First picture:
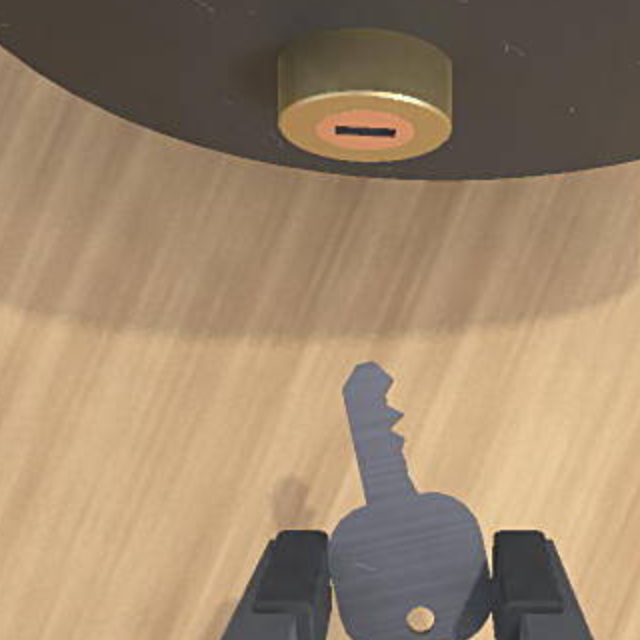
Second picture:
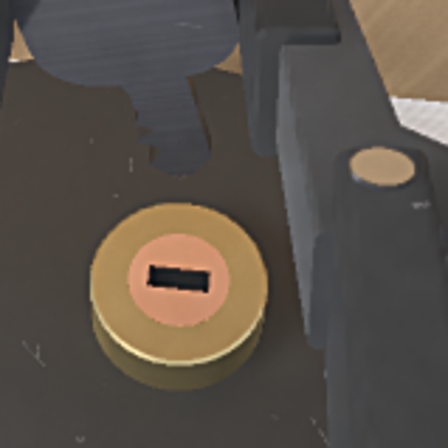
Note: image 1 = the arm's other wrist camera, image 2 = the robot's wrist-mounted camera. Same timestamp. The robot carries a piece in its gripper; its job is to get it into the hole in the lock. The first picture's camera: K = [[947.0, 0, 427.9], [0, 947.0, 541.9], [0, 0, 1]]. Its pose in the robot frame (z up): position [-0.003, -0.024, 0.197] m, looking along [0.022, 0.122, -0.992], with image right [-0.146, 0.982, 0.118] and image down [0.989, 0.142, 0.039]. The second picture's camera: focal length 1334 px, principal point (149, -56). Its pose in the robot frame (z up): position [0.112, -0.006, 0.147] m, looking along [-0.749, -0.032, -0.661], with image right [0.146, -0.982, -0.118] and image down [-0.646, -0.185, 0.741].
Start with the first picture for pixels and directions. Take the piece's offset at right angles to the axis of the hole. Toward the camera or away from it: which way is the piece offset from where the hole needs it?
Toward

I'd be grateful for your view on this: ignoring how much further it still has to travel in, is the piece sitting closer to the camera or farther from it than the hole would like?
closer

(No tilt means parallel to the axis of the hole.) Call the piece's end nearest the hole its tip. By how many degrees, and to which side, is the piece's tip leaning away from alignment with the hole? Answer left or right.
12 degrees, left

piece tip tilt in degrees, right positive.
-12

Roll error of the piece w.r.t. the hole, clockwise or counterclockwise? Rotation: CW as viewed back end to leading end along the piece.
counterclockwise

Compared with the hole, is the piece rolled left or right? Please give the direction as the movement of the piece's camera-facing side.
left
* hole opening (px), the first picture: (365, 131)
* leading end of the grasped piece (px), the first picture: (365, 363)
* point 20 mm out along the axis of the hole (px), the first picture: (365, 271)
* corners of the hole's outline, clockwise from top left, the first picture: (335, 125), (396, 128), (394, 137), (334, 134)
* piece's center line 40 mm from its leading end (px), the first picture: (424, 635)
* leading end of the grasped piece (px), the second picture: (182, 165)
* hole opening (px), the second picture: (178, 279)
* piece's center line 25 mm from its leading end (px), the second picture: (137, 37)
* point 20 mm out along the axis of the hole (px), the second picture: (181, 204)
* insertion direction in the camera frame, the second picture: [0.00, 0.67, 0.75]
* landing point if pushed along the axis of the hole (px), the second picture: (177, 297)
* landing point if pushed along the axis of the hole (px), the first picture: (365, 123)

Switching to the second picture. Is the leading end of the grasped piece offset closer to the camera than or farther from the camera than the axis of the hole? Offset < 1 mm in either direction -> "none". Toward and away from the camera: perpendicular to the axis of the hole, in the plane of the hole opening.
closer

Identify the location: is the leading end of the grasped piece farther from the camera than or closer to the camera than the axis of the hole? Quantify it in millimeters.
closer, 3 mm
